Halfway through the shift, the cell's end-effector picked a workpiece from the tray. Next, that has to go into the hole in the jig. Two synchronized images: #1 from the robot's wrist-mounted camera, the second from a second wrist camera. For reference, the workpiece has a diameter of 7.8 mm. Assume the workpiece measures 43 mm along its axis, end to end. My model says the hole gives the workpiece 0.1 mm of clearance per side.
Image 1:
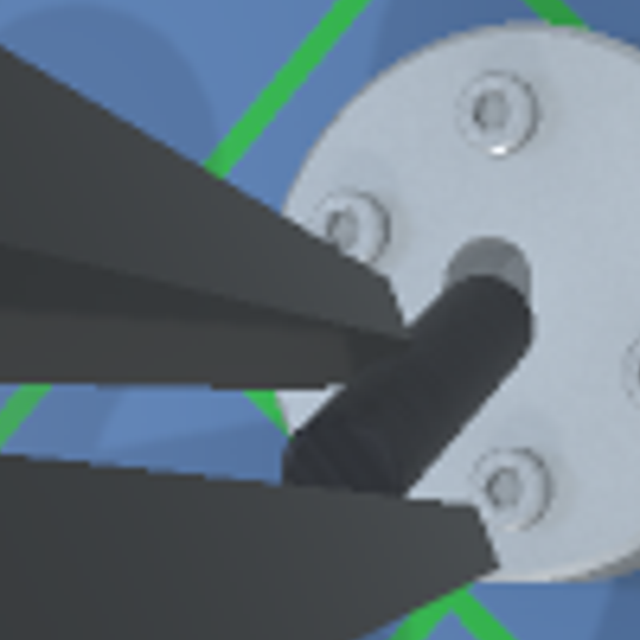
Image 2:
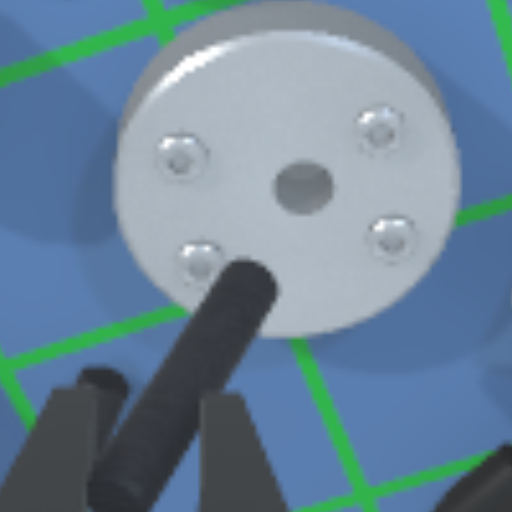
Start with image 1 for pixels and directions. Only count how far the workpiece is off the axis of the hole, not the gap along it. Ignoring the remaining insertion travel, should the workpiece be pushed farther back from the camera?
Yes.
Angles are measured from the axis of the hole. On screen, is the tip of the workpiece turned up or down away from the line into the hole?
up
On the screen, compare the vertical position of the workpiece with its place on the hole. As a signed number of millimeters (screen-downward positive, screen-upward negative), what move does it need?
-2.9 mm
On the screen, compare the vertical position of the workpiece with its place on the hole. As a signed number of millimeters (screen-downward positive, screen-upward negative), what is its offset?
+2.9 mm
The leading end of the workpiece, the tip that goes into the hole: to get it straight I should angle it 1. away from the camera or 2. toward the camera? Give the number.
2
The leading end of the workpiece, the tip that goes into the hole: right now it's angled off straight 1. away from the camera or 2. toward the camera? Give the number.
1
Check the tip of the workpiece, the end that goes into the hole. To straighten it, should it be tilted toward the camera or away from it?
Toward the camera
